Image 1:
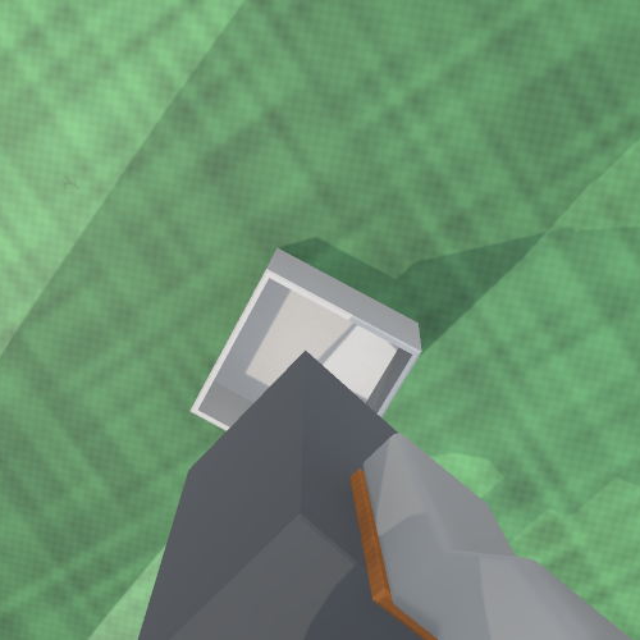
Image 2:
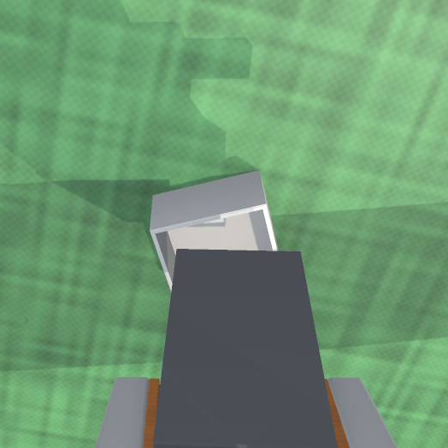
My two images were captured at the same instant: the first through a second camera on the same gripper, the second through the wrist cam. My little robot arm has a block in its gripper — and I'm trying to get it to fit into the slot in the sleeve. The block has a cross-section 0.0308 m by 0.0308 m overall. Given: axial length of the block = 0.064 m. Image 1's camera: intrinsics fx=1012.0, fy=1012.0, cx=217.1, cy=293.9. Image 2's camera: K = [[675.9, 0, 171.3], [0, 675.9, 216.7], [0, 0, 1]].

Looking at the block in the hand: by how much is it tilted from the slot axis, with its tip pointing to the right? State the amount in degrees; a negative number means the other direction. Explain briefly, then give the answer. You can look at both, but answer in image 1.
Tip at (310, 467)
50 mm back along its center line: (308, 621)
If it were straight, that would be at (283, 622)
The difference has a component of 24.3 px to the right
At about 7.78 px/mm, that's 24.3 / 7.78 = 3.1 mm
Its back end leans asin(3.1 / 50) = 4° that way, so its tip points to the left
Final answer: -4
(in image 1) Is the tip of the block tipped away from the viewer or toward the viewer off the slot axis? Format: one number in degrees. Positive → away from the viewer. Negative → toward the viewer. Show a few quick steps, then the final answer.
Tip at (310, 467)
50 mm back along its center line: (308, 621)
If it were straight, that would be at (283, 622)
The difference has a component of 5.6 px toward the viewer
At about 6.81 px/mm, that's 5.6 / 6.81 = 0.8 mm
Its back end leans asin(0.8 / 50) = 1° that way, so its tip points away from the viewer
Final answer: 1
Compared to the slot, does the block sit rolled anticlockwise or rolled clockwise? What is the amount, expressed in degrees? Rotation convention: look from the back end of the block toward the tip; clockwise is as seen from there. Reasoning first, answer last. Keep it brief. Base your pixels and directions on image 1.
Across its tip, its midline runs from (245, 410) to (373, 522)
Matched to the slot, that would run from (233, 427) to (387, 506)
So it's rolled about 15° clockwise
Final answer: Clockwise, 15 degrees
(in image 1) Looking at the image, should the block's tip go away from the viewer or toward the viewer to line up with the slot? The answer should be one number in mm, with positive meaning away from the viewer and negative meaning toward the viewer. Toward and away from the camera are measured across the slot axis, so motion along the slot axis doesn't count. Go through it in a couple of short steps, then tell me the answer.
Image 1: tip at (310, 467), slot at (302, 383)
Image 2: tip at (236, 299), slot at (221, 265)
Let g be the gap along the axis, d the offset away from image 1's camera, and s the offset to the right in image 1
s ≈ 4.6 mm
In image 1 it looks 14.1 mm out along the axis: 0.33 g + 0.94 d - 0.03 s = 14.1
In image 2 it looks 9.2 mm out along the axis: 0.58 g - 0.38 d - 0.72 s = 9.2
Solving: g = 25.6 mm, d = 6.2 mm
Final answer: -6.2
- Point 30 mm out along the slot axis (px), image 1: (289, 439)
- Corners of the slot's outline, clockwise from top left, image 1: (269, 277), (412, 354), (334, 483), (197, 409)
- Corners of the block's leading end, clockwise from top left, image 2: (176, 248), (300, 250), (292, 348), (178, 344)
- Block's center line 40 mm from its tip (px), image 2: (239, 411)
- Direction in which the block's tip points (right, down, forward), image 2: [0.07, -0.48, 0.88]
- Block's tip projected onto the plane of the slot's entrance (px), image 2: (231, 245)
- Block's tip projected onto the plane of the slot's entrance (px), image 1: (319, 415)
